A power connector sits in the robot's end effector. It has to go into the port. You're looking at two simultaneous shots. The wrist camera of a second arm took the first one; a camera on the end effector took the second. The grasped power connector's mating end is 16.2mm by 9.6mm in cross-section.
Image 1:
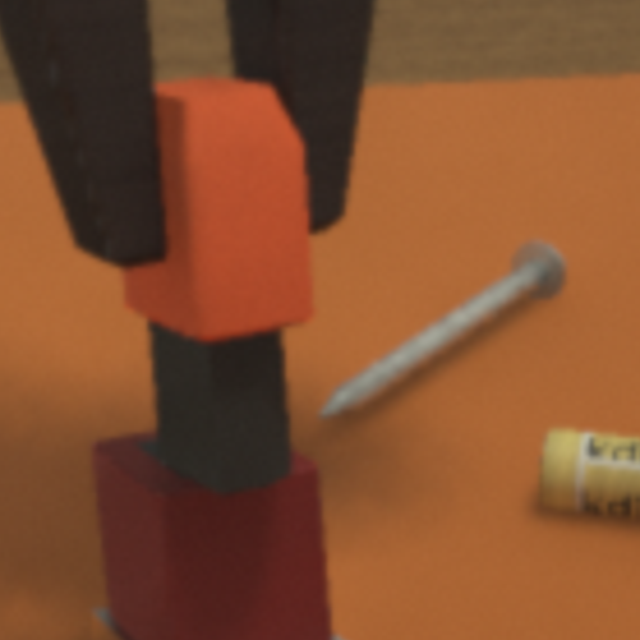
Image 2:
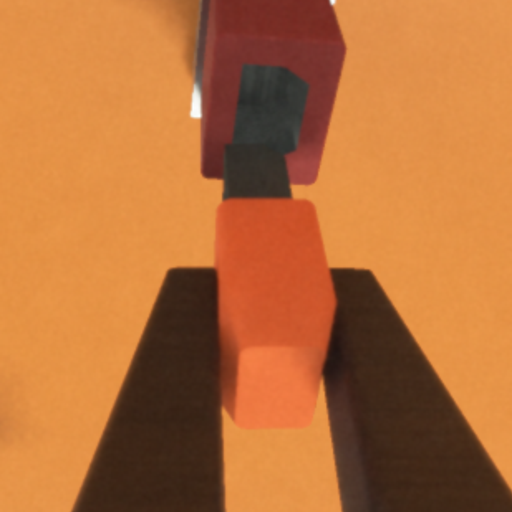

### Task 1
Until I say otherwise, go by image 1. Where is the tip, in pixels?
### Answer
x=230, y=471
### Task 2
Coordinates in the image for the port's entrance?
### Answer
x=200, y=452
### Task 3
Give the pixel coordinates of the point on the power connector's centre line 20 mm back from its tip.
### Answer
x=215, y=291
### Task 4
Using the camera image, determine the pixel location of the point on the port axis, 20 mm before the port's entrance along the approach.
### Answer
x=183, y=281
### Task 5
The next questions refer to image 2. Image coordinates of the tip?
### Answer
x=252, y=184
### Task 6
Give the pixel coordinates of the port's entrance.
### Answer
x=269, y=116
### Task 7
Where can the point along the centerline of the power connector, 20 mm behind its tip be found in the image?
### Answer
x=262, y=268
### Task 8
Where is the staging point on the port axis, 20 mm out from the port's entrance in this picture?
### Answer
x=280, y=196
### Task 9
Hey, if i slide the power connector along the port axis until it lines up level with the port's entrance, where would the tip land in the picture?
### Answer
x=252, y=180
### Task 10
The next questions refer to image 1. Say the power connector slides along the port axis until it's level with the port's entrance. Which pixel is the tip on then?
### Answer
x=230, y=480
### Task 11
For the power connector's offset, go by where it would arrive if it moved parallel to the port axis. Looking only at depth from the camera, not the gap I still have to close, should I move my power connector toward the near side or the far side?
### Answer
Toward the far side.
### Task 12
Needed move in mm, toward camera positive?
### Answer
-11.9 mm
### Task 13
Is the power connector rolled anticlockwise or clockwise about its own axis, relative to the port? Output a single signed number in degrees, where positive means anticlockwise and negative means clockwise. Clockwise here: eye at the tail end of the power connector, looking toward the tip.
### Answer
+4
